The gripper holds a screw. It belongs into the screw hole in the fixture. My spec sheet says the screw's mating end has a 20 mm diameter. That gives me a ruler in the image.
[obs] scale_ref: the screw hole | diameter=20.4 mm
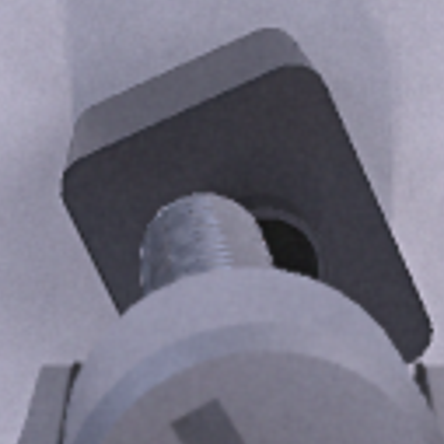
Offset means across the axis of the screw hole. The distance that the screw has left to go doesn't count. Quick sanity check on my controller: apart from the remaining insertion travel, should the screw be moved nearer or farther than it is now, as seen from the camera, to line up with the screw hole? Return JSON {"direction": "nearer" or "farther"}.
{"direction": "farther"}
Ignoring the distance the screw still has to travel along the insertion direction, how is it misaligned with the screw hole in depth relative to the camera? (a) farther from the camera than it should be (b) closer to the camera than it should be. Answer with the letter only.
b
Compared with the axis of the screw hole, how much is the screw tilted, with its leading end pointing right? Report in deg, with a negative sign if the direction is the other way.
-1
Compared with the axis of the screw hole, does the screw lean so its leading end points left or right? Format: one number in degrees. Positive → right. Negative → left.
-1
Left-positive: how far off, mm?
9.7 mm
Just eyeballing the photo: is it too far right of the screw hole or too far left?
It's too far left.
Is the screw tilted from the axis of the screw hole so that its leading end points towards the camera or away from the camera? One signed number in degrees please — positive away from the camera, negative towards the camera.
1
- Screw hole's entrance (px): (264, 270)
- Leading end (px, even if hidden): (202, 252)
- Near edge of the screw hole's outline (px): (253, 218)
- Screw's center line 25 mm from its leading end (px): (213, 302)
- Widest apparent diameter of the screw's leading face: 115 px
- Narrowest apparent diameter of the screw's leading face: 110 px
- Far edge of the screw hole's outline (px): (274, 320)
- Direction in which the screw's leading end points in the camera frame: [-0.09, -0.21, 0.97]
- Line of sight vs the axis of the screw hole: 18 degrees
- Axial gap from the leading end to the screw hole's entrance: 37.8 mm
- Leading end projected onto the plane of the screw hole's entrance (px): (194, 192)
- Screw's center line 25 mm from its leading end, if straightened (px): (209, 305)
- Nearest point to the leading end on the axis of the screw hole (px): (283, 342)
